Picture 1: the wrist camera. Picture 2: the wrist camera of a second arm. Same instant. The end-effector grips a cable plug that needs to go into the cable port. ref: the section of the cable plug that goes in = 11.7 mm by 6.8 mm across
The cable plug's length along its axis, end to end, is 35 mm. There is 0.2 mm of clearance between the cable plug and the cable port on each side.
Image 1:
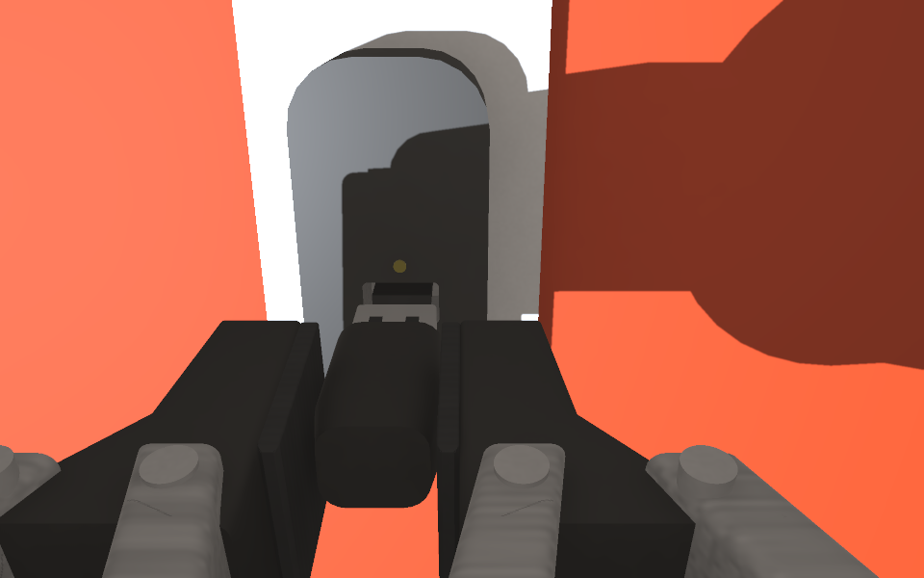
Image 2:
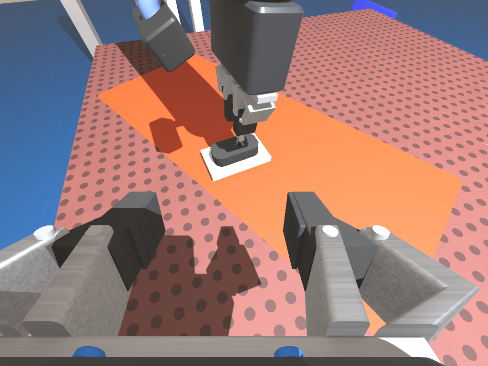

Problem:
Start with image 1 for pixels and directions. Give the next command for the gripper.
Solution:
It's lined up and straight, so slide it straight in.

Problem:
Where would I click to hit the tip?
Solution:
(397, 324)

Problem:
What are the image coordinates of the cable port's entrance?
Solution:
(401, 303)

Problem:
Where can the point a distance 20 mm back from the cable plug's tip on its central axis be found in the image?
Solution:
(385, 394)

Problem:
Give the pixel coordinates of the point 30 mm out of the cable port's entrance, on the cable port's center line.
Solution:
(383, 403)

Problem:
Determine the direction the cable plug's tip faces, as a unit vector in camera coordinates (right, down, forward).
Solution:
[-0.01, -0.38, 0.92]

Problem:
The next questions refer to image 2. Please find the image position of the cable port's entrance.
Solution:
(240, 143)

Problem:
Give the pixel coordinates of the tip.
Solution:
(240, 138)

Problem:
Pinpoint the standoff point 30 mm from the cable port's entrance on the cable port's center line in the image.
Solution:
(239, 123)

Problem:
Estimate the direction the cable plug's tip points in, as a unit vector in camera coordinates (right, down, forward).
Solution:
[0.01, 0.58, 0.82]

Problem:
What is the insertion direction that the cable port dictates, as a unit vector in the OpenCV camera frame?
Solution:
[0.01, 0.58, 0.82]

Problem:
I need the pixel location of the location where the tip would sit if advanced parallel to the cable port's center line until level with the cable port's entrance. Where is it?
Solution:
(240, 143)

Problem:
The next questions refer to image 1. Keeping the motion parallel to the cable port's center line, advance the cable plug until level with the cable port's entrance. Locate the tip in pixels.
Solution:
(401, 303)
